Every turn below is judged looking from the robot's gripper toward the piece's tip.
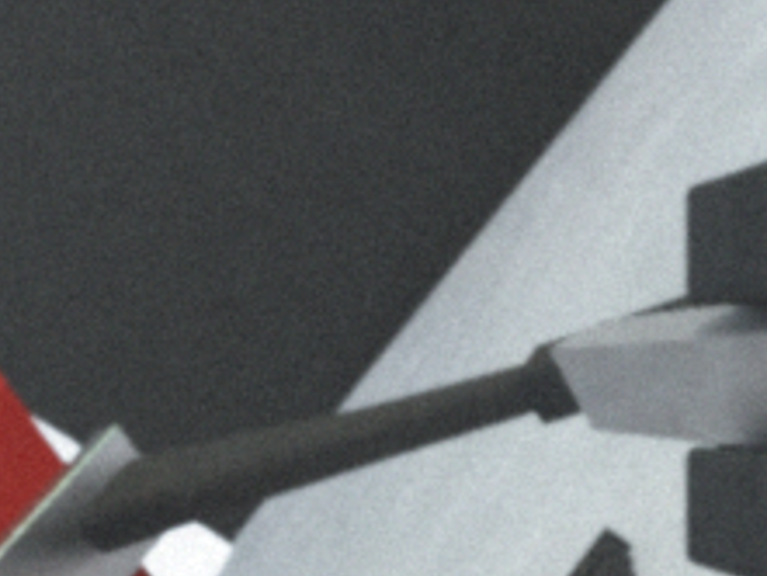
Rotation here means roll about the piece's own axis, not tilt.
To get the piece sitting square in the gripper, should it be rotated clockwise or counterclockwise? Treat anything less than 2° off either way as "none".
clockwise
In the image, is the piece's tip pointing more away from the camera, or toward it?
away
